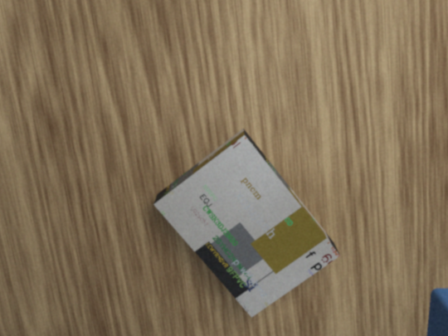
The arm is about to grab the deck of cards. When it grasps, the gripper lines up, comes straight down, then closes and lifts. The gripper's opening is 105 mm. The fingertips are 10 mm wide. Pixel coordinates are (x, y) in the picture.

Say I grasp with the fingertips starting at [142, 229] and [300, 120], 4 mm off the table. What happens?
It's held firmly, and lifts cleanly.
